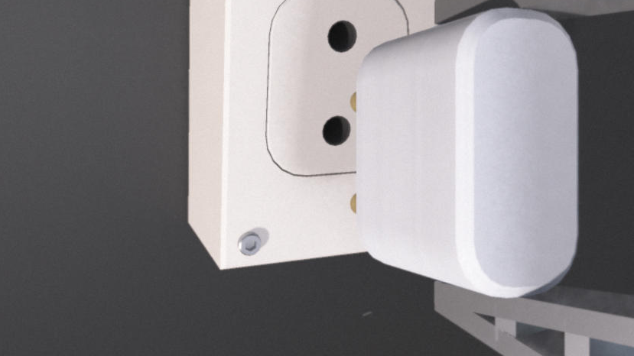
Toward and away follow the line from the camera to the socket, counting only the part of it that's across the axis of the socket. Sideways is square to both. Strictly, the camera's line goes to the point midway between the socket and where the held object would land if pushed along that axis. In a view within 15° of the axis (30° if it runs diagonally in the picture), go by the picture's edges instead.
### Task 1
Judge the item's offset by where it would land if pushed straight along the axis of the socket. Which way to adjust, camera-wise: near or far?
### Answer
Near.
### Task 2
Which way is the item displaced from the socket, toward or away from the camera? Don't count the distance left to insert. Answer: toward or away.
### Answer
away
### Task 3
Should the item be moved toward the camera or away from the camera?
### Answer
toward the camera
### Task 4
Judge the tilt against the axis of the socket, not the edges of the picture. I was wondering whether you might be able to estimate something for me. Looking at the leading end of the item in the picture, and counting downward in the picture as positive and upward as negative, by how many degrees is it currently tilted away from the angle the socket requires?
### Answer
+13°
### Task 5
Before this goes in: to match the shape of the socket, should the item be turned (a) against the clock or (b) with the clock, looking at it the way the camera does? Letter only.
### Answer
a
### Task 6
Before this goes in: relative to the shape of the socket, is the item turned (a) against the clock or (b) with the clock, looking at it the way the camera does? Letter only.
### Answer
b
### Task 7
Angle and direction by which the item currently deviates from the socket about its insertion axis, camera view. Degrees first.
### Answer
3° clockwise
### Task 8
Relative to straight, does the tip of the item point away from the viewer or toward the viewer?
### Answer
away
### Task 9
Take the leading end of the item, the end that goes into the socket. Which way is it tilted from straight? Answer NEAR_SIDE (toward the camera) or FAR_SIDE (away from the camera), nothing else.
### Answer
FAR_SIDE
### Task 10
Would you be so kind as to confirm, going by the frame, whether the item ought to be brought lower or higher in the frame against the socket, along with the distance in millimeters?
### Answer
Higher, 9.7 mm
